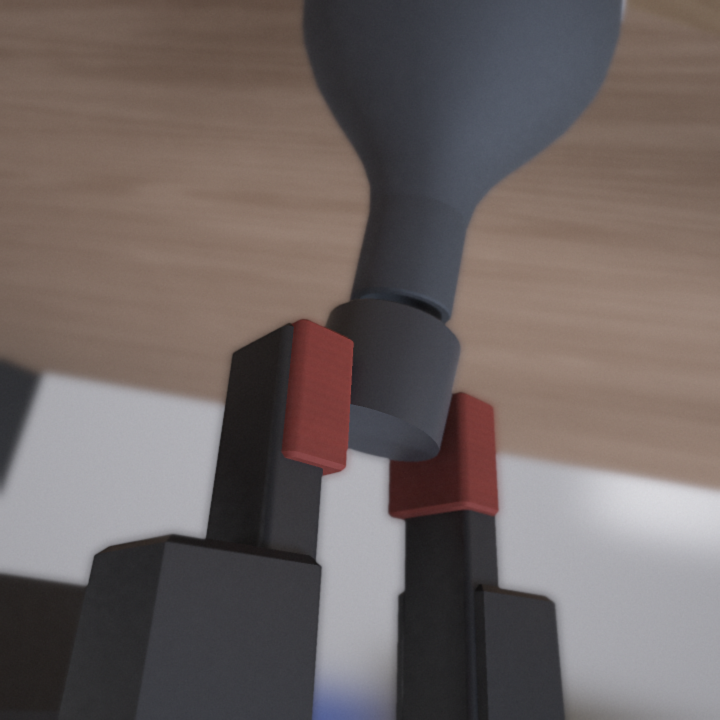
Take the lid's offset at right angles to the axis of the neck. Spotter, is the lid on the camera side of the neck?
Yes
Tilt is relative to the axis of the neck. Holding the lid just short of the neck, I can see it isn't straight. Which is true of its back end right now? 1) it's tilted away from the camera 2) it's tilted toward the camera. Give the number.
2
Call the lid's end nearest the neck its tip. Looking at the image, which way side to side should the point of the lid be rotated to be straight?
Left
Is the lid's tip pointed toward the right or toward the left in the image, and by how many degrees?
Toward the right, 3.9°
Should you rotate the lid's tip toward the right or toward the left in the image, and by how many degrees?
Toward the left, 3.9°
